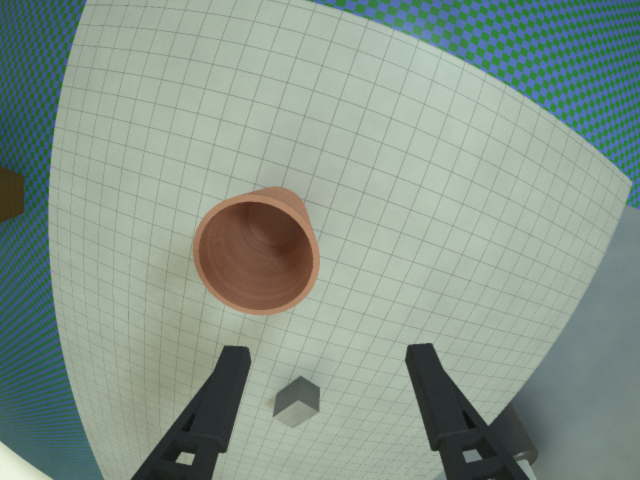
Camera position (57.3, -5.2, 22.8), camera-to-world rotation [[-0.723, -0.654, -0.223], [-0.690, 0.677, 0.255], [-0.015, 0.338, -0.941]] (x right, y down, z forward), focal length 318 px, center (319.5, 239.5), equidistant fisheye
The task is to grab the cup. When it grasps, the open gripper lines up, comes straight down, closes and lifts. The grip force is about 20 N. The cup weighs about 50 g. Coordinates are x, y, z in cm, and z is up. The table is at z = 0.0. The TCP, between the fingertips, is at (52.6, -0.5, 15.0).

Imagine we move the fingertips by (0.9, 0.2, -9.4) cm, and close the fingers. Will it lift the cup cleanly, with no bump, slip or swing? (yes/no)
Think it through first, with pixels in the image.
Open fingertips: (271, 241) and (357, 240)
Their height above the table: 5.6 cm
Way in: clear.
The fingers overlap it by 2.3 cm from their tips.
Width at the pads: 0.5 cm
Once gripped, the pads press on it head-on.
Weight: about 50 g
Center of mass: (267, 234), 3.1 cm horizontally from the middle of where it's gripped
The pads can hold that.
Answer: yes

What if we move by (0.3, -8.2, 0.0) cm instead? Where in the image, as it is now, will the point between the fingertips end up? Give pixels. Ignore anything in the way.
(523, 164)

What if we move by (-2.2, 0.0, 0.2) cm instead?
(374, 391)
